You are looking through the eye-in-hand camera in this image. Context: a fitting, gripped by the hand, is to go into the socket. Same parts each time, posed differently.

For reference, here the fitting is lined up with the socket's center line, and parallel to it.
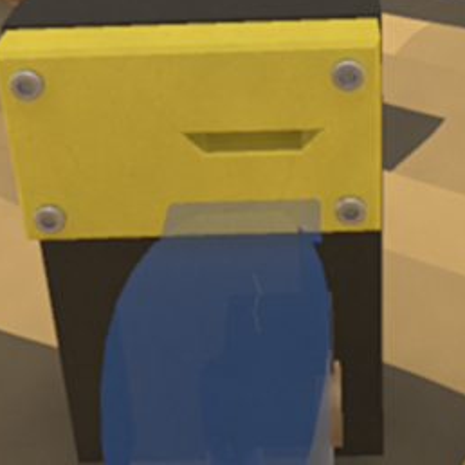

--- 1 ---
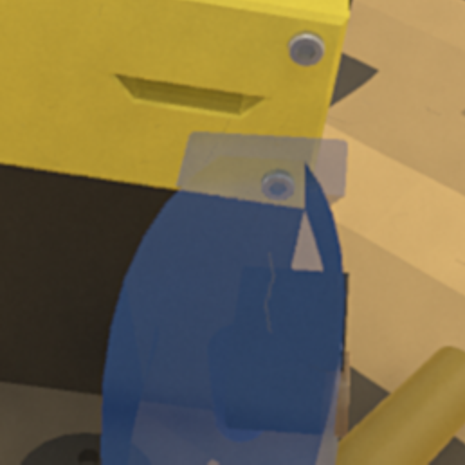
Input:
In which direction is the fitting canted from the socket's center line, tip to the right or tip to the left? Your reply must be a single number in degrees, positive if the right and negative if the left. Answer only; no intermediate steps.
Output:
2.1
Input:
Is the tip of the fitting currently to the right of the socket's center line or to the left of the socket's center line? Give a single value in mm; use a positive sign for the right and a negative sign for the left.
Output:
13
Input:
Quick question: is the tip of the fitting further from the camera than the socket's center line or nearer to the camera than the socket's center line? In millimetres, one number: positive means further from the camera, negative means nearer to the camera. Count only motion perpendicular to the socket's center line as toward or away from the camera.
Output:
-3

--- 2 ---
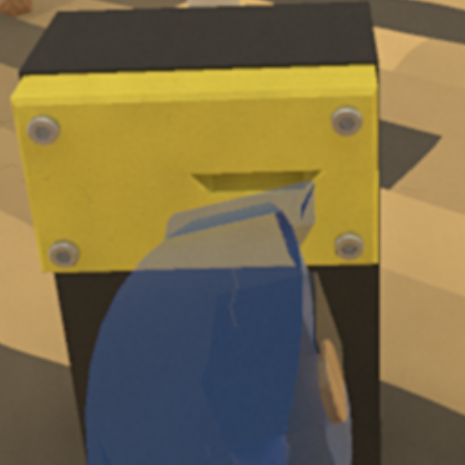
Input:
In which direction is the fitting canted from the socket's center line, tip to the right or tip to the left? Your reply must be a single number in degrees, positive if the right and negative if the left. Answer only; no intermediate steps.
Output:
-0.2
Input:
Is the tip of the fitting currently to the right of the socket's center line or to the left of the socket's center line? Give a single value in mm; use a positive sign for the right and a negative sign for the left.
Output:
-2
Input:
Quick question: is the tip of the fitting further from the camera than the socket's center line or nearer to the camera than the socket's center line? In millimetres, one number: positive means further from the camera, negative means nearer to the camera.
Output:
-12

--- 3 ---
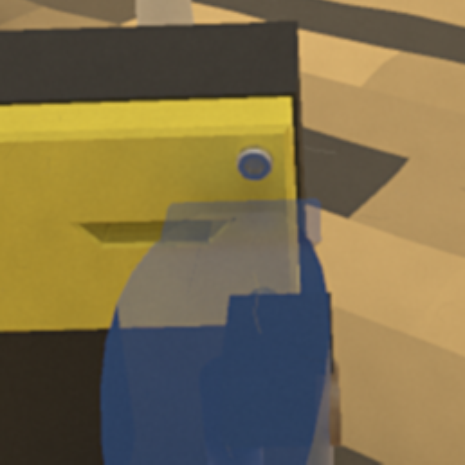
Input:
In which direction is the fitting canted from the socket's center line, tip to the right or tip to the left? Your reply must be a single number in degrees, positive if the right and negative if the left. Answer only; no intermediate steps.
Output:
0.0
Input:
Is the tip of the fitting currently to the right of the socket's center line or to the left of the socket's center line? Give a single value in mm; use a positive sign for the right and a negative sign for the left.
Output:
13
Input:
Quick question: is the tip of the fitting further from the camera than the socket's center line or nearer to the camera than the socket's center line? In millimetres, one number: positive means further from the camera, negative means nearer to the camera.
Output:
-9
